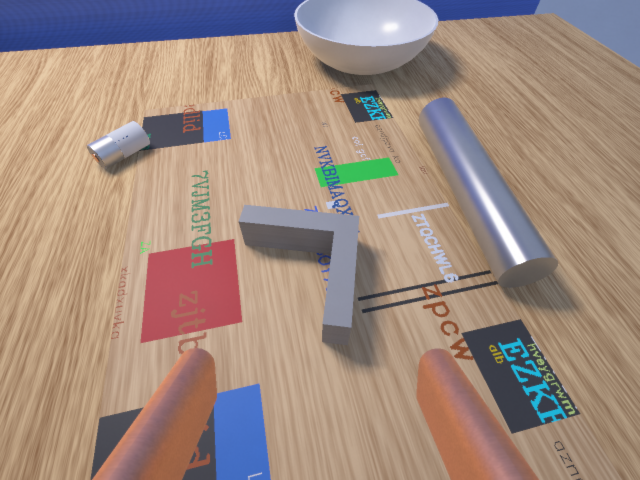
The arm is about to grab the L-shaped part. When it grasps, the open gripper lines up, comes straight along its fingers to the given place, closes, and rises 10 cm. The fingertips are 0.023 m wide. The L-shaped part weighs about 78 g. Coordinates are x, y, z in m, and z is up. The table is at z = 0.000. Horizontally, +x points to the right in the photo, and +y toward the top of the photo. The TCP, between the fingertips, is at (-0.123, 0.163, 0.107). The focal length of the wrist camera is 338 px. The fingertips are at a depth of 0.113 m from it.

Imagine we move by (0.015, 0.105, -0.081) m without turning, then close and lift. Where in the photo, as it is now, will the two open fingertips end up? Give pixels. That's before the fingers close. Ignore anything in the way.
(292, 257) and (385, 257)

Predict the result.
It's held firmly, and lifts cleanly.

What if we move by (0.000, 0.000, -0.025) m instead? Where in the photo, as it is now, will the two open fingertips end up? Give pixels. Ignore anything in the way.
(231, 397) and (401, 397)

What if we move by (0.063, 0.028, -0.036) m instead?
(379, 337) and (520, 338)

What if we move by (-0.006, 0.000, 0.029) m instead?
(169, 348) and (421, 348)

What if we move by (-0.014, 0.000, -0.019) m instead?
(190, 392) and (368, 392)
